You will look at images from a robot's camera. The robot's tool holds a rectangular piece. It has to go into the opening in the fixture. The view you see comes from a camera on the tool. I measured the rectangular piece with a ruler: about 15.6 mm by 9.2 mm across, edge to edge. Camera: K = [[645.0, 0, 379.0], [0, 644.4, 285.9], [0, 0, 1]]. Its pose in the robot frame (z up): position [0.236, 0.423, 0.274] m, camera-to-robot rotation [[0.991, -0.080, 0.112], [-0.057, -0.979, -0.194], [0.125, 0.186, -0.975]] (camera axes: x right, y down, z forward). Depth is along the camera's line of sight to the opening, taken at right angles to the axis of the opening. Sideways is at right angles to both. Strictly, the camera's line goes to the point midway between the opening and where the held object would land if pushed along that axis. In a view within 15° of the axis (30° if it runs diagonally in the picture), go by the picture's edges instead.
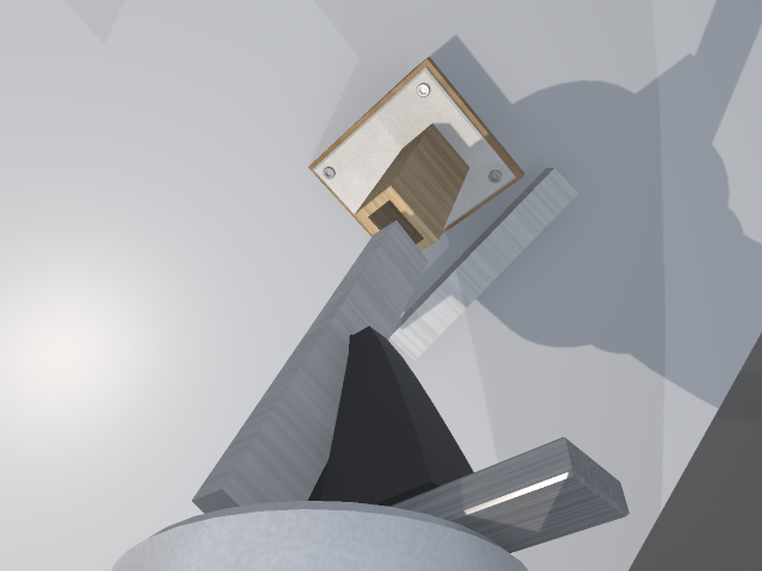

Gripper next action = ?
Swing the rectangular piece's tail end 3° to the near side, pivoting on its tip. Roll it 4° counterclockwise, as seen from its tail end. Shift the rectangular piece 4.2 mm left and 1.2 mm to the near side. Then guide it straight in.
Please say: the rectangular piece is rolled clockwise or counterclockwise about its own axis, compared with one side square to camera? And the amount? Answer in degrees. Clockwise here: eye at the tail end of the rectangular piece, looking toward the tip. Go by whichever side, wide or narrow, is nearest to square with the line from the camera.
clockwise, 25°
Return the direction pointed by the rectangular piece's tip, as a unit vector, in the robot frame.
[0.44, 0.35, -0.83]
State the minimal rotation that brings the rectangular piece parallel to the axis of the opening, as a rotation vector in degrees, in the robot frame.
[-2, 3, 0]
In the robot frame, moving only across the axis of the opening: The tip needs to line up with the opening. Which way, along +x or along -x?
-x
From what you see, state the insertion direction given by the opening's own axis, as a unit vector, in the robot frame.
[0.39, 0.32, -0.86]
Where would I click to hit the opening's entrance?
(395, 227)
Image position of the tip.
(401, 247)
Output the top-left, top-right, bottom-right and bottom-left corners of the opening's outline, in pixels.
(367, 217), (389, 199), (424, 238), (401, 254)
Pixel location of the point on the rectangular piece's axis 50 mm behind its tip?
(340, 350)
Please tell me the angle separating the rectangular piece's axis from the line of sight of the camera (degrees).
34°
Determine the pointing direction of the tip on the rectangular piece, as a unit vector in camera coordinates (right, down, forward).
[0.31, -0.53, 0.79]
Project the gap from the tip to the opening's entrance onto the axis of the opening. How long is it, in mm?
6.9 mm
